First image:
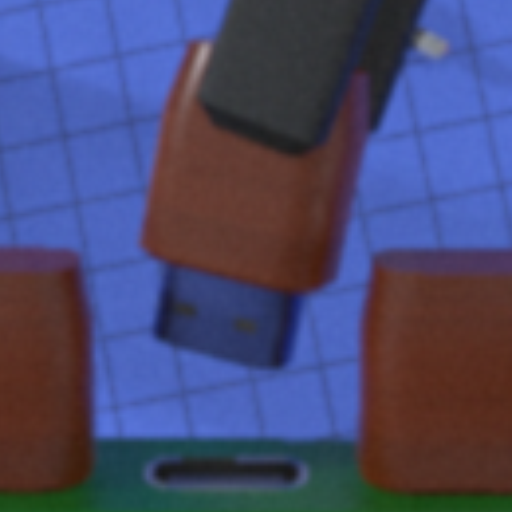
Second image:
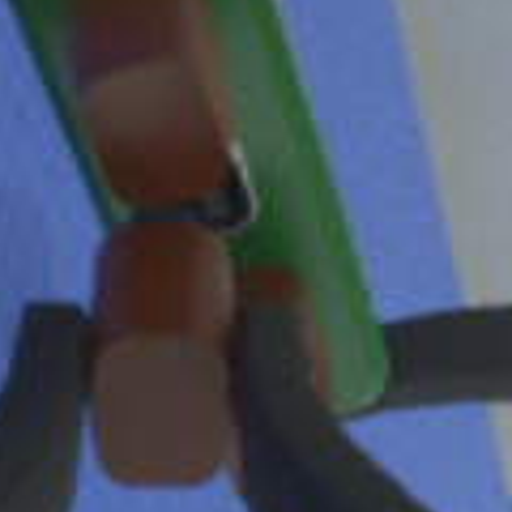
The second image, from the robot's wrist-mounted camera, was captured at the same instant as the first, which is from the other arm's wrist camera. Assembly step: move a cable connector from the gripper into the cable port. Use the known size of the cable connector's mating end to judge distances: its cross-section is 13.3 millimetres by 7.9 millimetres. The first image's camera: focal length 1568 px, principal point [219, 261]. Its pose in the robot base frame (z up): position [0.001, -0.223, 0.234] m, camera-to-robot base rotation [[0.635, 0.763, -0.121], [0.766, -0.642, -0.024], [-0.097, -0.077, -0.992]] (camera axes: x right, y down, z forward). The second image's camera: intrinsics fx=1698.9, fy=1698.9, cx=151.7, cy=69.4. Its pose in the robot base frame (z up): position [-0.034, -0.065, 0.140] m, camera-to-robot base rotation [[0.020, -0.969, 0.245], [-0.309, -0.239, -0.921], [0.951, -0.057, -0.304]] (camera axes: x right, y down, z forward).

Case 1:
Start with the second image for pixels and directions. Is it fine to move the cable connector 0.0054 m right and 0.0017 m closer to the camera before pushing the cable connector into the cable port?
No. Swing the cable connector's rear end 2 deg right and 11 deg farther from the camera, pivoting on its tip. Twist it 18 deg counterclockwise, as seen from its rear end. Then make that move, and guide it straight in.
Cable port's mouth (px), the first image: [226, 472]
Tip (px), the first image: [221, 349]
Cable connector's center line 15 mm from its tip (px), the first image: [251, 195]
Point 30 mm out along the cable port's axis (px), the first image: [226, 149]
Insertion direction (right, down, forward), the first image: [0.00, 0.98, 0.19]
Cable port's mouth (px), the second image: [205, 184]
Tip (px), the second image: [161, 261]
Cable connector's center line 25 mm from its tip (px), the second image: [160, 395]
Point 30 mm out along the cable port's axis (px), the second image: [228, 375]
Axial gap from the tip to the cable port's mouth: 0.0103 m
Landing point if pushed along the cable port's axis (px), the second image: [157, 201]
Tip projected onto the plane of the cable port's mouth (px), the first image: [221, 453]
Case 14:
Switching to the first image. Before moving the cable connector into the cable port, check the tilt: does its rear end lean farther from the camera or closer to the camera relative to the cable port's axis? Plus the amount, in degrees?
0 deg
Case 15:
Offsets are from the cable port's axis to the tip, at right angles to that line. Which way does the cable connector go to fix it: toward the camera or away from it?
Toward the camera, 5.6 mm.
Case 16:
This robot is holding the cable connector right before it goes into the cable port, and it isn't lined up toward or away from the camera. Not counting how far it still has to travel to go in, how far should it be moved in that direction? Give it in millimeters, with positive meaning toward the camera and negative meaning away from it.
+5.6 mm
